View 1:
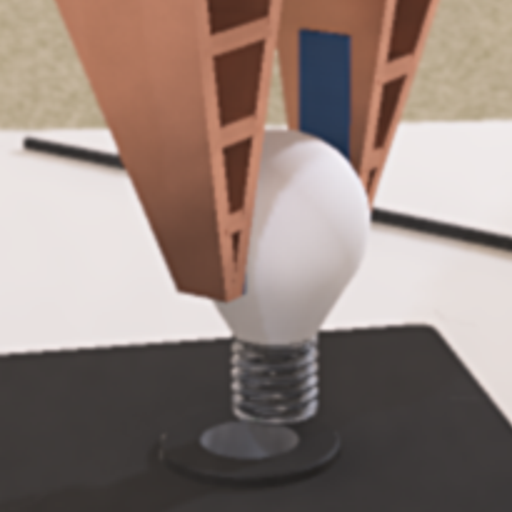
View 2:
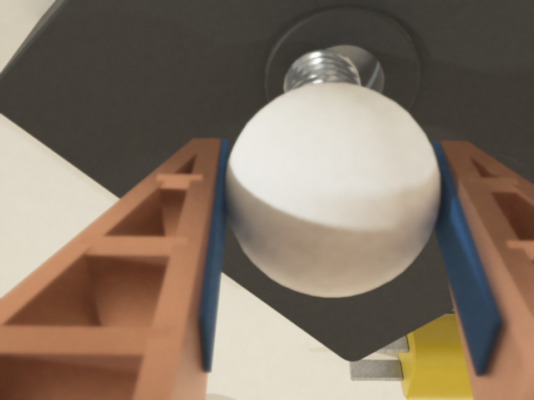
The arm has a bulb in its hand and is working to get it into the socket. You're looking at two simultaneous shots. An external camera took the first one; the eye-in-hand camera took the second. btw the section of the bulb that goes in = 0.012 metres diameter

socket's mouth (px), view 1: (249, 439)
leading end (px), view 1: (274, 411)
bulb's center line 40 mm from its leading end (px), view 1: (274, 132)
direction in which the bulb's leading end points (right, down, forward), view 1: [0.00, 0.95, 0.30]
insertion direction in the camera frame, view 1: [0.00, 0.95, 0.31]
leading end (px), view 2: (322, 83)
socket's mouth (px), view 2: (342, 84)
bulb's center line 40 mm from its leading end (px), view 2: (336, 263)
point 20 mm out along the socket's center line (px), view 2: (352, 154)
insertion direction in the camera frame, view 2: [0.02, -0.62, 0.78]
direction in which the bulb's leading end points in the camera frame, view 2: [0.03, -0.62, 0.78]
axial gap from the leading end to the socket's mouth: 3.3 mm
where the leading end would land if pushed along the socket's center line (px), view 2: (321, 73)
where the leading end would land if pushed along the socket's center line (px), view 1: (274, 433)
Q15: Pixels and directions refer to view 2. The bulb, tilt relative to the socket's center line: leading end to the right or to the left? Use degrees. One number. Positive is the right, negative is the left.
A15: +1
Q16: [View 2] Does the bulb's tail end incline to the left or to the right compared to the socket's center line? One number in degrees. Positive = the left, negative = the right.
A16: +1
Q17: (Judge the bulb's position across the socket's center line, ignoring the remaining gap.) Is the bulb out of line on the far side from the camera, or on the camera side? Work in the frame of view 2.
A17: On the camera side, 2.5 mm.
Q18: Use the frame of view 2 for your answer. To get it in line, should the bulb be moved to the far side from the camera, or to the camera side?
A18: To the far side from the camera, 2.5 mm.
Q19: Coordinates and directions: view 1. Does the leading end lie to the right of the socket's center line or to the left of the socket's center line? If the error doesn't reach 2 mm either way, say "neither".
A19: right
